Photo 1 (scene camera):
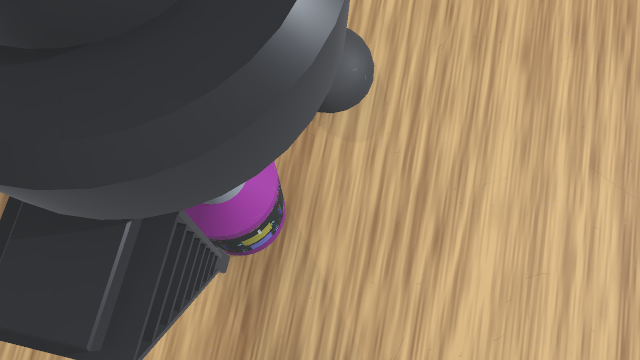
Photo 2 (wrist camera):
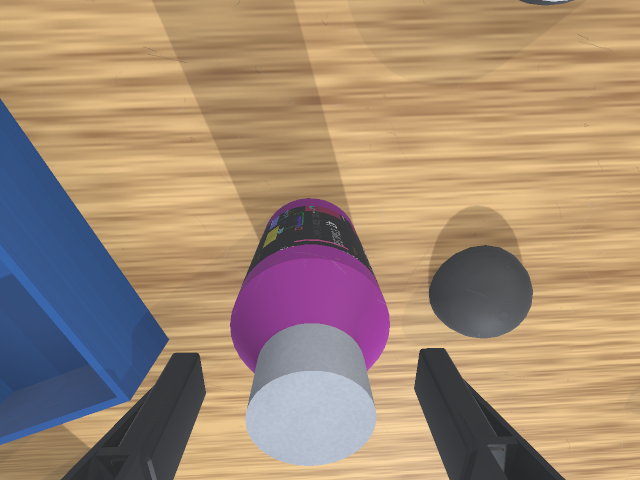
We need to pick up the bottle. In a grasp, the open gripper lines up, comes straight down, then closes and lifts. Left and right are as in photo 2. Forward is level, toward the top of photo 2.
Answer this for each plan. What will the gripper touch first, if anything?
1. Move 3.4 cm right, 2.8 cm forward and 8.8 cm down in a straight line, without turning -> The bottle
